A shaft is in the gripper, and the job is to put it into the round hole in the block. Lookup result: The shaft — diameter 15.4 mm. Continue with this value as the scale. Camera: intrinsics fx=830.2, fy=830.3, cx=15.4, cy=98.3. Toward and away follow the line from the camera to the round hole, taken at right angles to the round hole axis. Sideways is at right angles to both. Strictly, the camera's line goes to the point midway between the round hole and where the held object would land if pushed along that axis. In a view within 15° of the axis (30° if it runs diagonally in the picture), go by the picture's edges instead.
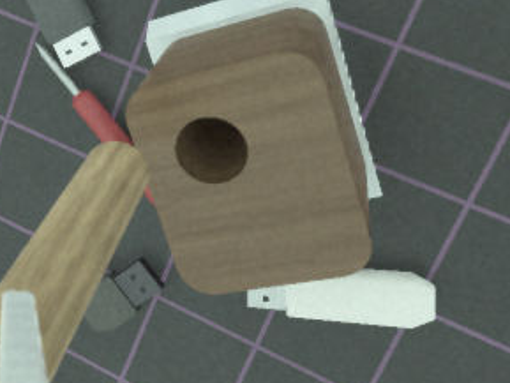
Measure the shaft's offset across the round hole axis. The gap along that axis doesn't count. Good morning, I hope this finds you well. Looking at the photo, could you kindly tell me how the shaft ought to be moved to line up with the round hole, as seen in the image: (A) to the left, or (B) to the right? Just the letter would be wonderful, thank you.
B
